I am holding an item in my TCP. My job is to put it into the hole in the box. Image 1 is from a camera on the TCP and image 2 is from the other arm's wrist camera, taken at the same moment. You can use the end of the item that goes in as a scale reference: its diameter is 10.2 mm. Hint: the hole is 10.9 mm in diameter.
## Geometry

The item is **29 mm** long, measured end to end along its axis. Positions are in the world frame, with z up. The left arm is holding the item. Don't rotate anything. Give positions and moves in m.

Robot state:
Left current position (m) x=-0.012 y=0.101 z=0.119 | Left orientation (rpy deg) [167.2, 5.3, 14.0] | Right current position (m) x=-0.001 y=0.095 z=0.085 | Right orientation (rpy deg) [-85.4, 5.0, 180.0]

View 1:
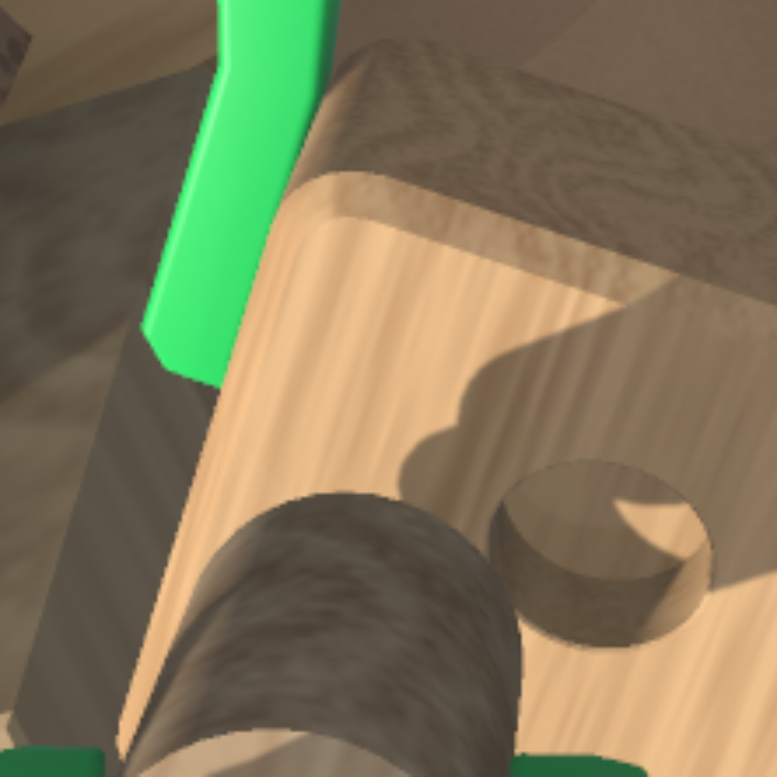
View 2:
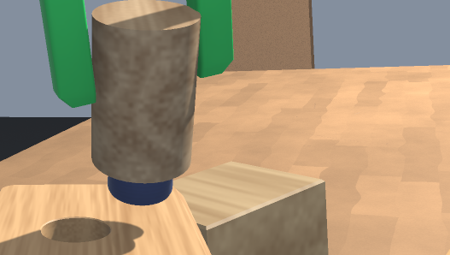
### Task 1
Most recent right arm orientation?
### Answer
[-85.4, 5.0, 180.0]
